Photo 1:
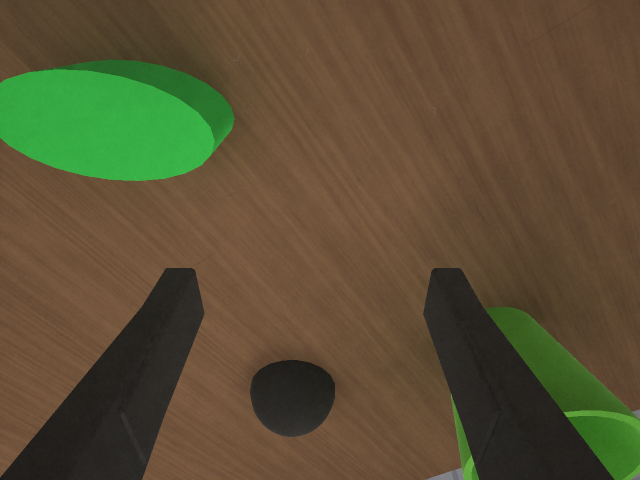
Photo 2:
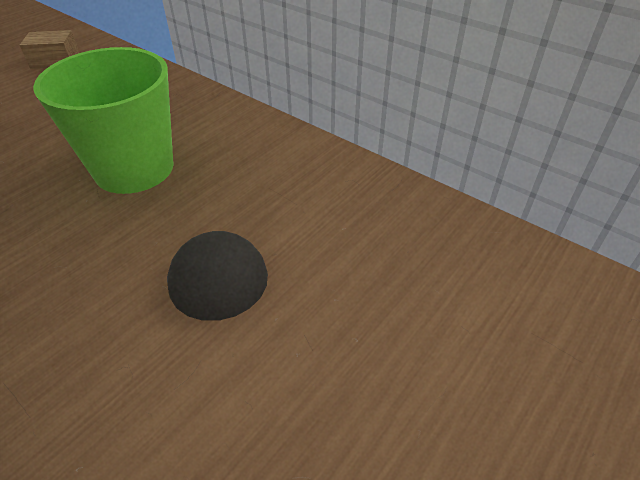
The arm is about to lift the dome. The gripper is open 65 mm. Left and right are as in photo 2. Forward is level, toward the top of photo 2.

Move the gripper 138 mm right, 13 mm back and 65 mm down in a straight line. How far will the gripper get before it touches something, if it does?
About 138 mm
